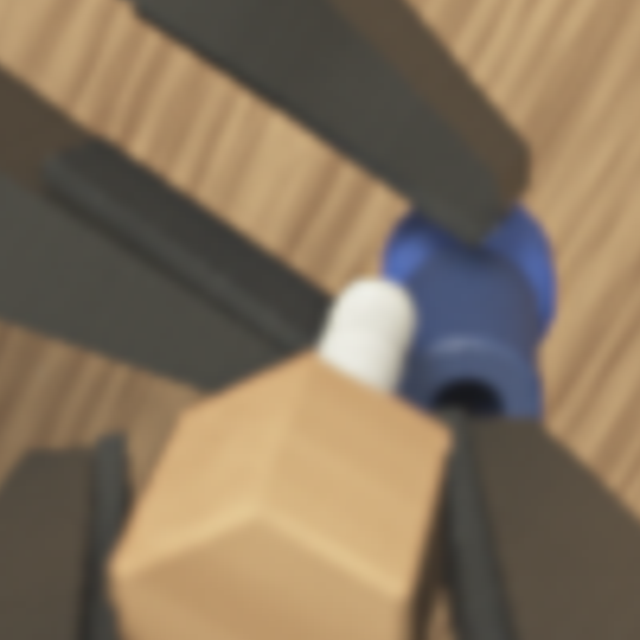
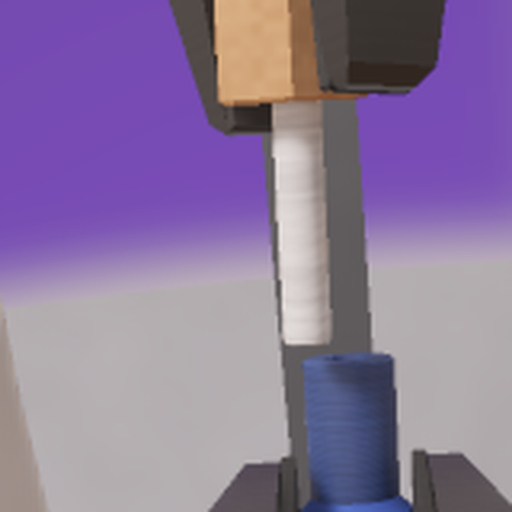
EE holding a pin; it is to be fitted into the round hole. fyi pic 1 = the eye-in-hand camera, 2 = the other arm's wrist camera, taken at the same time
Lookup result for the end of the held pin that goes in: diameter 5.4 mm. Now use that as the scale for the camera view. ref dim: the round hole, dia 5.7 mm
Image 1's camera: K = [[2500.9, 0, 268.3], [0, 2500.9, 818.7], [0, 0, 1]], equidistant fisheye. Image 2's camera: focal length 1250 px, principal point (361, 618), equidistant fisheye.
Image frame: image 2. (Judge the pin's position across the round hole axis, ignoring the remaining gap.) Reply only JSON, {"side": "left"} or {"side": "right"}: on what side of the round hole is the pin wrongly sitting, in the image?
{"side": "left"}
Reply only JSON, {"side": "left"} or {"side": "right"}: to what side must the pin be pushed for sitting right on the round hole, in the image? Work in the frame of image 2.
{"side": "right"}
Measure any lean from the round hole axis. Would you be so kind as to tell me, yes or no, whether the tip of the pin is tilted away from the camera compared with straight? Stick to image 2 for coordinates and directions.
Yes
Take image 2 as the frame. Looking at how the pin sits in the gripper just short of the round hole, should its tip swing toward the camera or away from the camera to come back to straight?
Its tip should swing 6.2° toward the camera.
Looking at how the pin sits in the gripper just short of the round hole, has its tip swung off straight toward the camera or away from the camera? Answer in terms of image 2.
Its tip has swung 6.2° away from the camera.
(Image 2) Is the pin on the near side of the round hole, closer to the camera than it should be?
Yes
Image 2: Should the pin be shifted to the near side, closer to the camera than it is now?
No
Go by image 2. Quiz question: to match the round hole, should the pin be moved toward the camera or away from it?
Away from it
